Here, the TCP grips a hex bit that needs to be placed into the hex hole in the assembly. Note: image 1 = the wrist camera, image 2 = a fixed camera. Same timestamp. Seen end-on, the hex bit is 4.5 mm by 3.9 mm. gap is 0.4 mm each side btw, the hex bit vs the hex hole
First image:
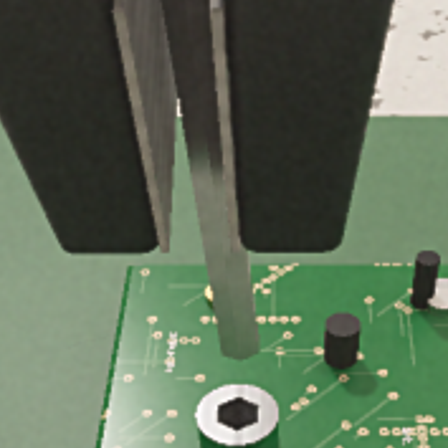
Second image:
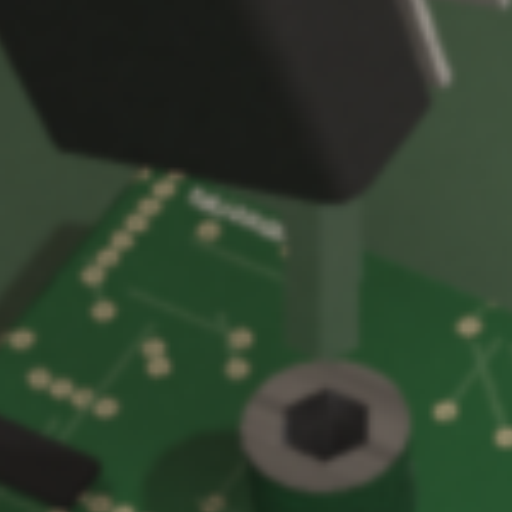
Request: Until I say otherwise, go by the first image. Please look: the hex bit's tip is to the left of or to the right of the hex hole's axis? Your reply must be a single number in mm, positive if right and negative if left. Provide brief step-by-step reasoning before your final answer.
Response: Tip at (240, 349), hex hole at (237, 413)
Gap along the axis ≈ 8.5 mm
Pushed straight in, it lands at (244, 406)
Its miss has a component of 6.9 px right
Scale that way ≈ 9.03 px/mm
Offset = 6.9 / 9.03 = 0.8 mm
=> 0.8
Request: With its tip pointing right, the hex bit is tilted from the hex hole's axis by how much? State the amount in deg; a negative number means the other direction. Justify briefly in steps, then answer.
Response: Tip at (240, 349)
30 mm back along its center line: (196, 47)
If it were straight, that would be at (224, 55)
The difference has a component of 28.2 px left
At about 12.96 px/mm, that's 28.2 / 12.96 = 2.2 mm
Its back end leans asin(2.2 / 30) = 4° that way, so its tip points right
=> 4
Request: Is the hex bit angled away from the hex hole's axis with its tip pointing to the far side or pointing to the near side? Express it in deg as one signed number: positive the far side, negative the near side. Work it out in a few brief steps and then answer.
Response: Tip at (240, 349)
30 mm back along its center line: (196, 47)
If it were straight, that would be at (224, 55)
The difference has a component of 10.6 px to the far side
At about 6.21 px/mm, that's 10.6 / 6.21 = 1.7 mm
Its back end leans asin(1.7 / 30) = 3° that way, so its tip points to the near side
=> -3
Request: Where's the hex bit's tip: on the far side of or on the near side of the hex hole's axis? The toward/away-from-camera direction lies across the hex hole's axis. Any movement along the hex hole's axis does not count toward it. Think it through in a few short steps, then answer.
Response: The first image: tip at (240, 349), hex hole at (237, 413)
The second image: tip at (322, 334), hex hole at (325, 425)
Let g be the gap along the axis, d the offset away from the first image's camera, and s the offset to the right in the first image
s ≈ 0.8 mm
In the first image it looks 6.6 mm out along the axis: 0.69 g + 0.72 d = 6.6
In the second image it looks 4.6 mm out along the axis: 0.65 g - 0.41 d - 0.64 s = 4.6
Solving: g = 8.5 mm, d = 1.0 mm
=> far side
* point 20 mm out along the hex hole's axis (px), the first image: (228, 263)
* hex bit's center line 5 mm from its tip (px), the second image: (321, 264)
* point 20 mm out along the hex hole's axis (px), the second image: (291, 161)
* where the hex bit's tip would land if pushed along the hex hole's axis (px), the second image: (335, 441)
